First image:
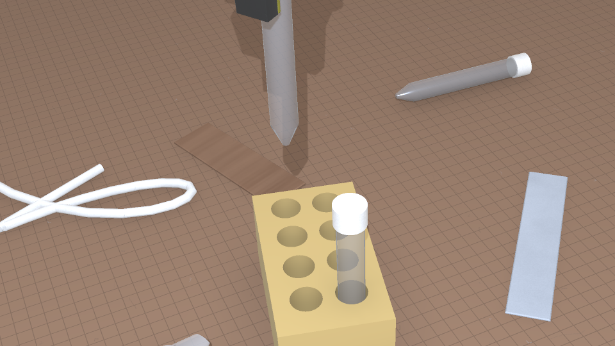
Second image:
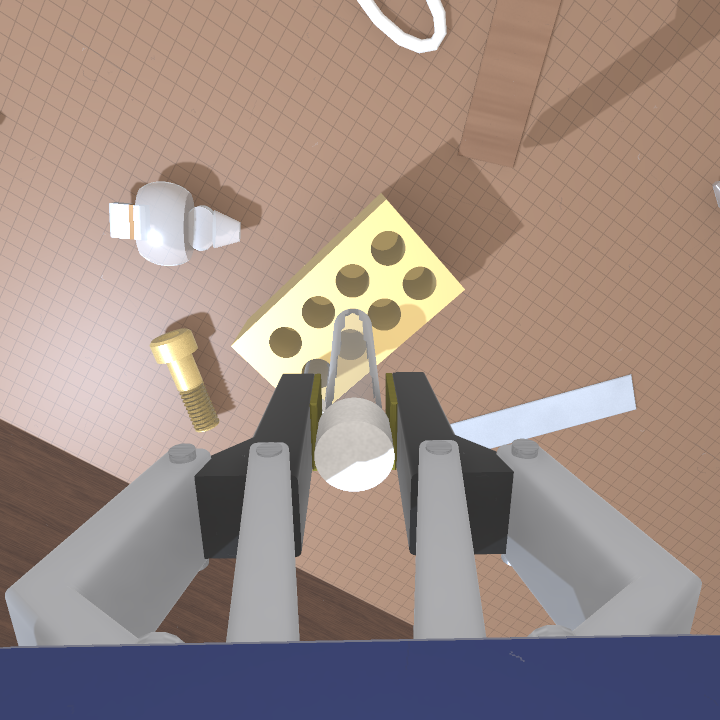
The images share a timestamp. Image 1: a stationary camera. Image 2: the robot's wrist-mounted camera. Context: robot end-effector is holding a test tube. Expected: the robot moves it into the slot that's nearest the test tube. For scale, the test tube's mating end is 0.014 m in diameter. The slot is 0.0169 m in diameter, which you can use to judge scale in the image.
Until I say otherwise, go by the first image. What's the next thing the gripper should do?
It's lined up and straight, so slide it straight in.
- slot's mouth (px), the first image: [292, 236]
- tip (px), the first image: [285, 143]
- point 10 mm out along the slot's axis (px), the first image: [291, 222]
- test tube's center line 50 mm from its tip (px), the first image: [279, 58]
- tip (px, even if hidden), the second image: [352, 317]
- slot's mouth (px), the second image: [352, 281]
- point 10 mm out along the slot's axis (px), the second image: [352, 285]
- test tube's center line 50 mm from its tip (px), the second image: [353, 362]
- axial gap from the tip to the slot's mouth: 64.4 mm
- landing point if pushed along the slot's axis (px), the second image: [352, 282]
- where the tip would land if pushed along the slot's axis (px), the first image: [293, 236]
